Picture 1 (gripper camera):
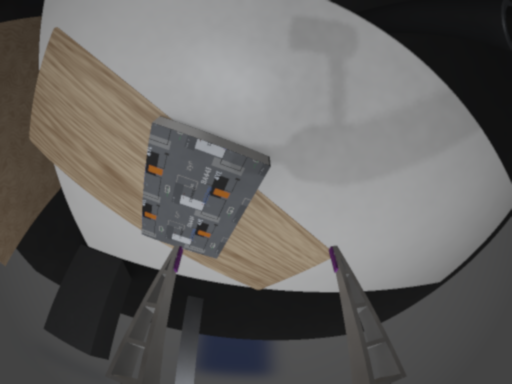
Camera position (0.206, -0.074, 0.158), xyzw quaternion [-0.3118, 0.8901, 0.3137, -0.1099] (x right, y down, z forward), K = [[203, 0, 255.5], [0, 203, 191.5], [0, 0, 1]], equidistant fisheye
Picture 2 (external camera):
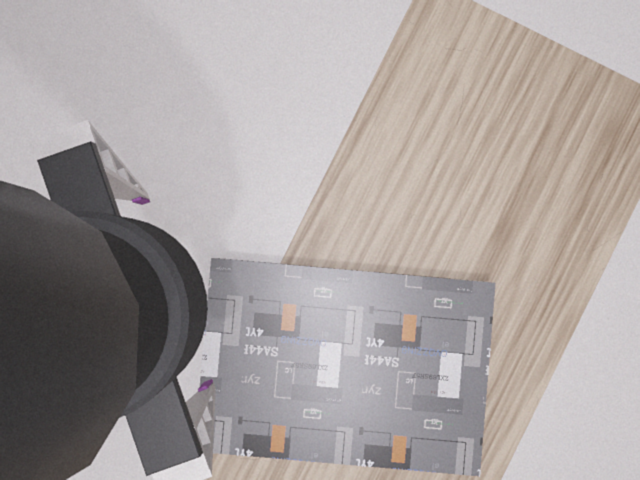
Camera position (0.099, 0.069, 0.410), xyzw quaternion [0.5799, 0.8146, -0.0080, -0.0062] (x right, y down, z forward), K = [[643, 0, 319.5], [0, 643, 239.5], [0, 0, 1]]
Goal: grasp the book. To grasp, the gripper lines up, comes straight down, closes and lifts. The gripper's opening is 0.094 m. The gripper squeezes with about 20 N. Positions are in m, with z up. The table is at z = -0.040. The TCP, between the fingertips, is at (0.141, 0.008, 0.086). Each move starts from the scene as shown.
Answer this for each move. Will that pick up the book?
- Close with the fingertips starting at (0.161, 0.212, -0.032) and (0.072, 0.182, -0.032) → No.
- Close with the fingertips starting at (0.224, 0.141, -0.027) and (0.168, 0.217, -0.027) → No.
